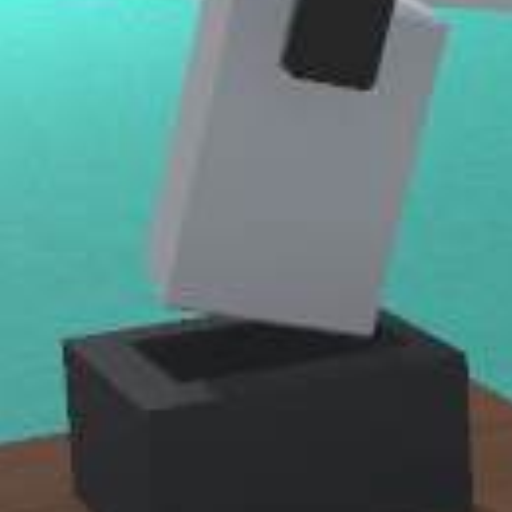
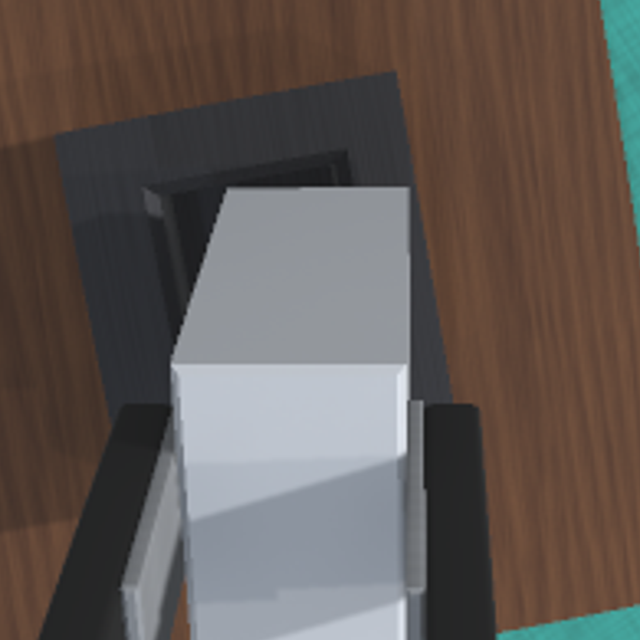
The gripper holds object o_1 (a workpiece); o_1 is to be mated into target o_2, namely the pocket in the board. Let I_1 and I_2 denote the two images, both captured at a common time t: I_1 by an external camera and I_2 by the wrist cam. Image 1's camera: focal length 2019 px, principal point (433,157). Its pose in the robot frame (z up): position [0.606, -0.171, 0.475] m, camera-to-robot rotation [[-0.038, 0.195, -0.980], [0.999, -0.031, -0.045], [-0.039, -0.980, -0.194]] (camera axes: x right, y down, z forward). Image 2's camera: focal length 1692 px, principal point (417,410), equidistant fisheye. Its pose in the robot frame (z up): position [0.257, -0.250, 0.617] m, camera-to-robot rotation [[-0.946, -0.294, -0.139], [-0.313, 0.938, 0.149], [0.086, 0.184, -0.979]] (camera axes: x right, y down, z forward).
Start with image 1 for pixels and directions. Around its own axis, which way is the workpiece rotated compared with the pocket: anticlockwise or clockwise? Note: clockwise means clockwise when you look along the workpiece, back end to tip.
clockwise

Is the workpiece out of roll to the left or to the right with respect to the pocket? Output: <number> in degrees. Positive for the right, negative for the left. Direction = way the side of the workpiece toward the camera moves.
-9.1

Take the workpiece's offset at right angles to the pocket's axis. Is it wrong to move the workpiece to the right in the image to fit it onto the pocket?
No

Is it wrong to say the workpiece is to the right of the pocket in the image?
Yes

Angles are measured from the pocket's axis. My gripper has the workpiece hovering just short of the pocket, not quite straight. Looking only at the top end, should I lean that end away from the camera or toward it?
Away from the camera.

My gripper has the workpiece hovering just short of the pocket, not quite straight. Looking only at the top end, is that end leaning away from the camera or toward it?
Toward the camera.

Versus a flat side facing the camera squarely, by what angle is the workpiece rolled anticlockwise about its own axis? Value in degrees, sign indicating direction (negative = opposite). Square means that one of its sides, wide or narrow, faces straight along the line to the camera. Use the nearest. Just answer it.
15.5

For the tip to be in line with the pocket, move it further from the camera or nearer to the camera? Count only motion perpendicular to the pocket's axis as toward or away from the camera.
nearer

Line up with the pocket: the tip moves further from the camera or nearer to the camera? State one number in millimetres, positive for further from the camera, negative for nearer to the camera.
-6.8

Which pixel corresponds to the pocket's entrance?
(268,342)

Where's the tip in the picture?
(255,302)

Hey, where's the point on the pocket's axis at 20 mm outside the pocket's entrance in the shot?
(262,238)

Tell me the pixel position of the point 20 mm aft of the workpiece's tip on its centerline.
(278,201)

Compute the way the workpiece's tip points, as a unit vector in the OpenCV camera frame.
[-0.24, 0.95, 0.20]

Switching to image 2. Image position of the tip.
(321,316)

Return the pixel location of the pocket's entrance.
(271,316)

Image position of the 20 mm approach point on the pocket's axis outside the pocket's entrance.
(272,335)

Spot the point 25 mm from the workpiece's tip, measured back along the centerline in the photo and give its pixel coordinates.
(311,390)

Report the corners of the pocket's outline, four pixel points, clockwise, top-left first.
(158,197), (335,164), (383,433), (210,465)

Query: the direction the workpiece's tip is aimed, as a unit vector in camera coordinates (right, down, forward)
[0.00, -0.44, 0.90]

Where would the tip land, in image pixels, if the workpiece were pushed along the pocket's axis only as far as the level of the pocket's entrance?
(319,311)

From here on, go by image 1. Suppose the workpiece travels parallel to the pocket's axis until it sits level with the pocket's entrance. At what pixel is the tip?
(257,333)

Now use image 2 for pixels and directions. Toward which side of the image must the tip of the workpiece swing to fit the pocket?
Left

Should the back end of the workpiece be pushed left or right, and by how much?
Right, 4.8°

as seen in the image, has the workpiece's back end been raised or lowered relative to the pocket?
it's been lowered.

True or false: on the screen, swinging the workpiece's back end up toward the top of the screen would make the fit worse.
False
